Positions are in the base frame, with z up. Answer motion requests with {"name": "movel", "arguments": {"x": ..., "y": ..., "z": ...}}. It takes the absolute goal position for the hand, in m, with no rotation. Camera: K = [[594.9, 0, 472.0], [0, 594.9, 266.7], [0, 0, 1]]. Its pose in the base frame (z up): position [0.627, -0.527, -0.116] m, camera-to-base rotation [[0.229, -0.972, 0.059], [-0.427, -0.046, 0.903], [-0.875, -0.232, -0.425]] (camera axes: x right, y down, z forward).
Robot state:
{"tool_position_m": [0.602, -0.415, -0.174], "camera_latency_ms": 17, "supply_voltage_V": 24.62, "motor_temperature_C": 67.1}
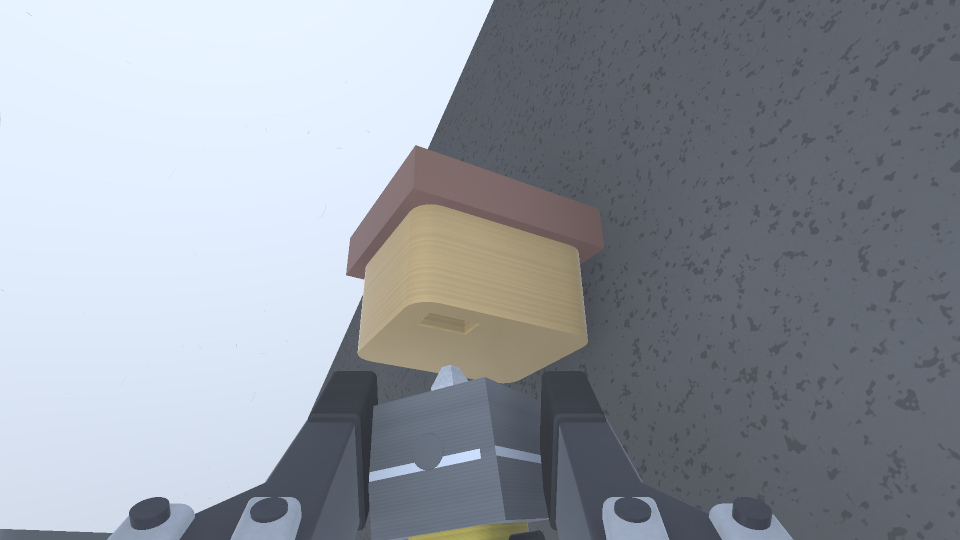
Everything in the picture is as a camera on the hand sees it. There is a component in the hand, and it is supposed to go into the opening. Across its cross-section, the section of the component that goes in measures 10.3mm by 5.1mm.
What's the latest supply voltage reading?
24.62 V

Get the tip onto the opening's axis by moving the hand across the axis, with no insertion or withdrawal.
{"name": "movel", "arguments": {"x": 0.602, "y": -0.414, "z": -0.174}}

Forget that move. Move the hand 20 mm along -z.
{"name": "movel", "arguments": {"x": 0.602, "y": -0.415, "z": -0.194}}
